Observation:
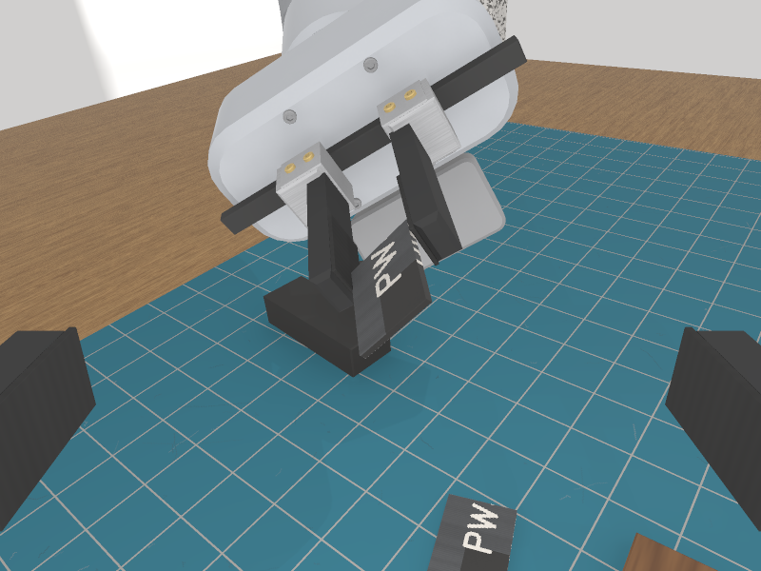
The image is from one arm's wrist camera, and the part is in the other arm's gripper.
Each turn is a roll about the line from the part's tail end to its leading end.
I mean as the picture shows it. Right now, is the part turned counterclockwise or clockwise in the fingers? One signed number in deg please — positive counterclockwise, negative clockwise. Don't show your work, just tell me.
18
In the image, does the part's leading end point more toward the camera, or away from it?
toward
